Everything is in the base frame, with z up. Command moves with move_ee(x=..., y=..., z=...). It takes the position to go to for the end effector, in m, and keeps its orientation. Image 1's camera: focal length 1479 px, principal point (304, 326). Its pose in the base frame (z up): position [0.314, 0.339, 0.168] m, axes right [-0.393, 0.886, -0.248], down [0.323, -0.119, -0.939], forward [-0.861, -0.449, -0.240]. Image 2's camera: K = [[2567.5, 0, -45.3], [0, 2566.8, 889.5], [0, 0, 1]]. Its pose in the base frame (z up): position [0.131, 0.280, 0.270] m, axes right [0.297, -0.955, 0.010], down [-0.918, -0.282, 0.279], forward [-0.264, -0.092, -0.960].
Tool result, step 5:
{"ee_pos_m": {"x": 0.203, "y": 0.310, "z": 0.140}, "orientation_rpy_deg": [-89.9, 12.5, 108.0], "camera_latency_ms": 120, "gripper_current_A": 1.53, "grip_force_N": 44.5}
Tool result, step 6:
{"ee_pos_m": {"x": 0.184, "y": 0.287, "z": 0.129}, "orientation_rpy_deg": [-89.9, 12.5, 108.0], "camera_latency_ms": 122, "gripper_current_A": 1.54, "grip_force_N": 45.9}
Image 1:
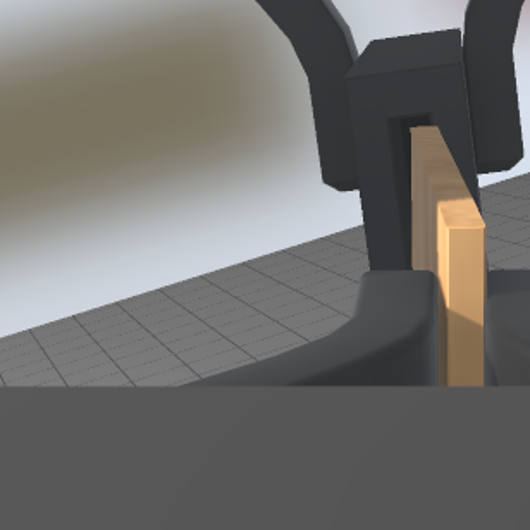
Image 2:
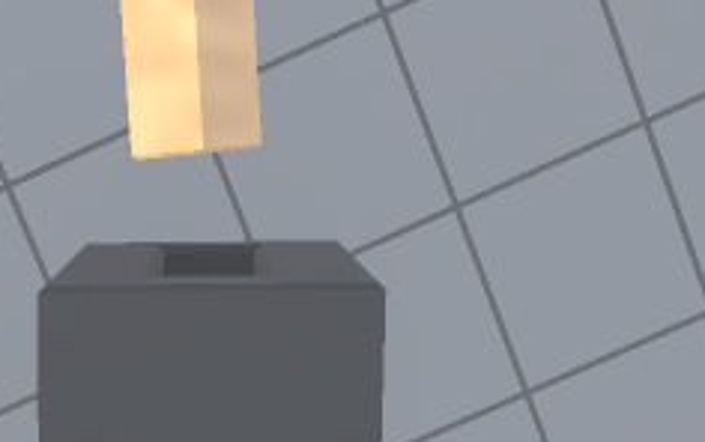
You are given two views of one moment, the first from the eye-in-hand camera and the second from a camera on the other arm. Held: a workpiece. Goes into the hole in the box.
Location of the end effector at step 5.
{"x": 0.203, "y": 0.310, "z": 0.140}

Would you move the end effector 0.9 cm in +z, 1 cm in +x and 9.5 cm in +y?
move_ee(x=0.194, y=0.382, z=0.138)
